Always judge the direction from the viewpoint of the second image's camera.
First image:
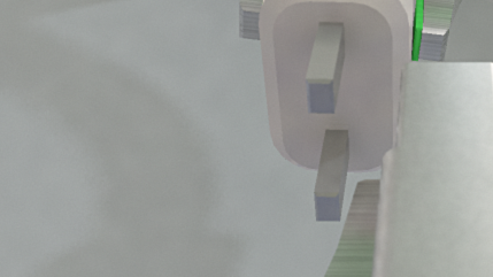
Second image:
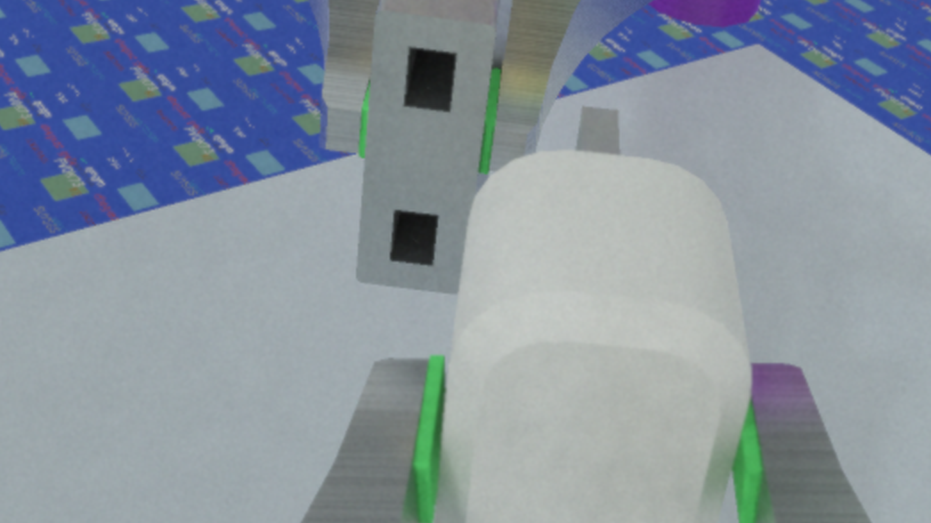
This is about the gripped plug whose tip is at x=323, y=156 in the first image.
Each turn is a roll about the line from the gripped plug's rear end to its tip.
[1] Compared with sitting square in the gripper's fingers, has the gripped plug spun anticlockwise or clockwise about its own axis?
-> clockwise
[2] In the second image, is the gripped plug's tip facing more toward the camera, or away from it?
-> away
